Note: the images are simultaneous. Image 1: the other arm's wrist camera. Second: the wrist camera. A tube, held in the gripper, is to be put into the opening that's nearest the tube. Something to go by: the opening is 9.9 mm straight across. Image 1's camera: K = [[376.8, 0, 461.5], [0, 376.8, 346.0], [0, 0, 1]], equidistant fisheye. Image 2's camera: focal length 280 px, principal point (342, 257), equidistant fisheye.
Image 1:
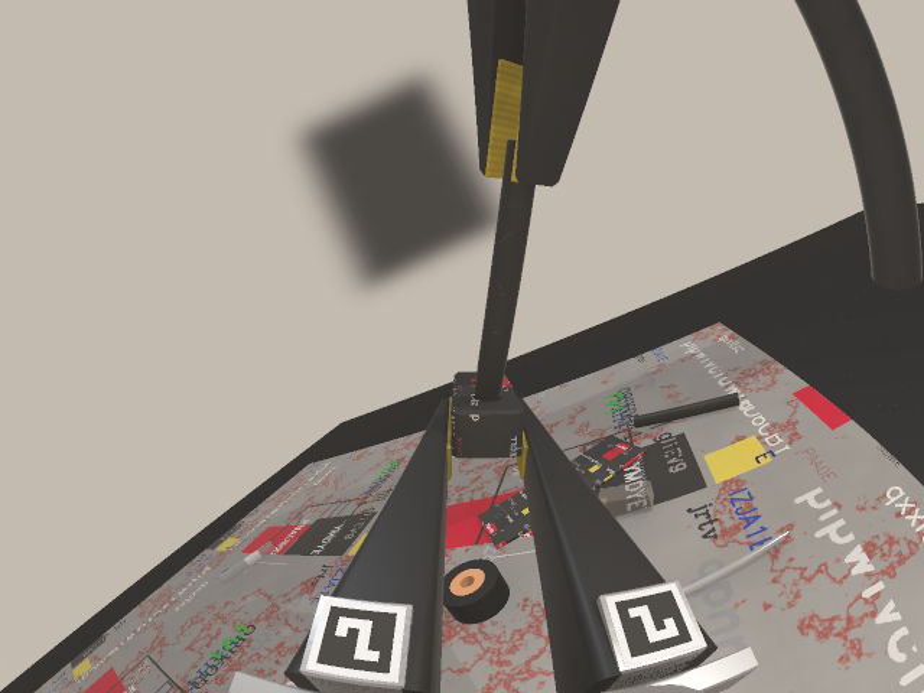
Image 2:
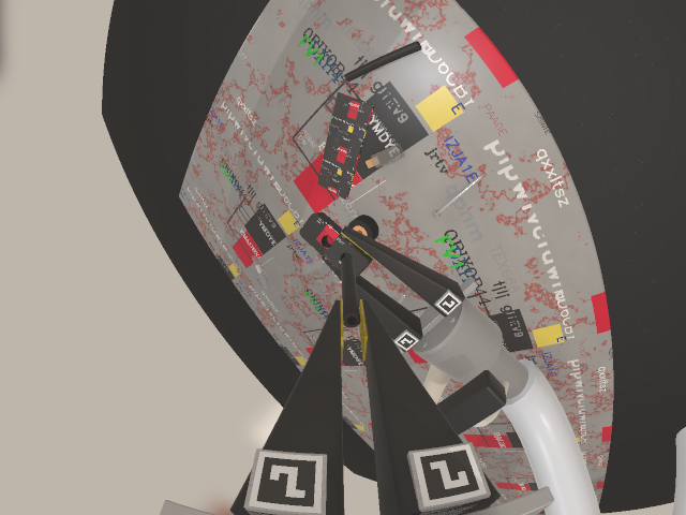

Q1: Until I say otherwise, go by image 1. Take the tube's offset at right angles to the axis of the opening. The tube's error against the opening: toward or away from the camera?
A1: Toward
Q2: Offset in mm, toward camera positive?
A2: 2.3 mm
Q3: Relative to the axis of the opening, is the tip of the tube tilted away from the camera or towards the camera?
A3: away
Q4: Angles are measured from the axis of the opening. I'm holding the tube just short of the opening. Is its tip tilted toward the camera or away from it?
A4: Away from the camera.
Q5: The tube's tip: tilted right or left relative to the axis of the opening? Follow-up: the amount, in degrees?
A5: 7.1° left
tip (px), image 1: (487, 393)
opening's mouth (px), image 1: (487, 397)
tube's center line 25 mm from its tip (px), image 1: (497, 327)
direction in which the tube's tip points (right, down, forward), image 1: [-0.10, 0.87, 0.48]
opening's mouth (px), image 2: (346, 259)
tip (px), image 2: (347, 262)
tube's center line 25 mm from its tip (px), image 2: (348, 275)
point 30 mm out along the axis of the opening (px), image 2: (332, 268)
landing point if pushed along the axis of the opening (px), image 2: (348, 261)
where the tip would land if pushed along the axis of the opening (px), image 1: (487, 399)
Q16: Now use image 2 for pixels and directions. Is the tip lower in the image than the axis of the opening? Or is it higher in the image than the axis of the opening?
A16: lower
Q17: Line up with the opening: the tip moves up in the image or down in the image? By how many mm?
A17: 1.7 mm up
